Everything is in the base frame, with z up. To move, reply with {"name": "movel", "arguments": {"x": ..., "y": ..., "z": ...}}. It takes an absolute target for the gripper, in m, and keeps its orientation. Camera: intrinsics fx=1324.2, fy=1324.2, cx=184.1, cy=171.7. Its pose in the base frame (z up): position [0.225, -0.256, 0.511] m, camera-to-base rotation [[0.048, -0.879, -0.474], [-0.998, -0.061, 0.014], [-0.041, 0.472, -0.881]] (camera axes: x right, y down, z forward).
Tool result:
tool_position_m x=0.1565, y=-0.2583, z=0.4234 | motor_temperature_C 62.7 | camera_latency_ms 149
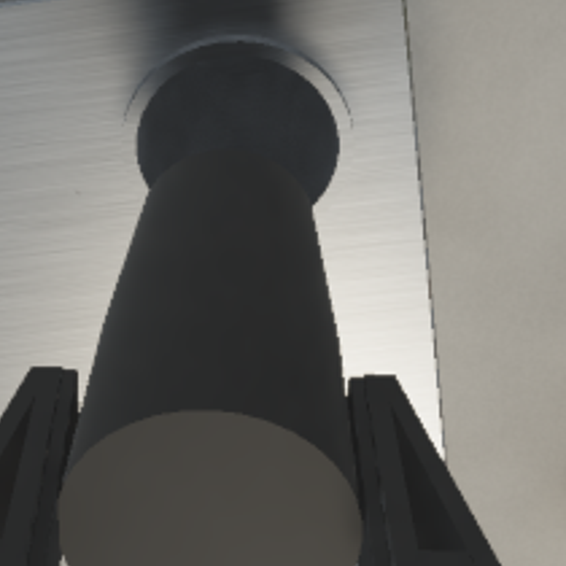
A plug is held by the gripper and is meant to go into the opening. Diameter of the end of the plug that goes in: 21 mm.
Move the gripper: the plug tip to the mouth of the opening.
{"name": "movel", "arguments": {"x": 0.1605, "y": -0.2590, "z": 0.4137}}
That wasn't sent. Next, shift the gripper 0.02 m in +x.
{"name": "movel", "arguments": {"x": 0.1765, "y": -0.2583, "z": 0.4234}}
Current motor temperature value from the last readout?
62.7 C
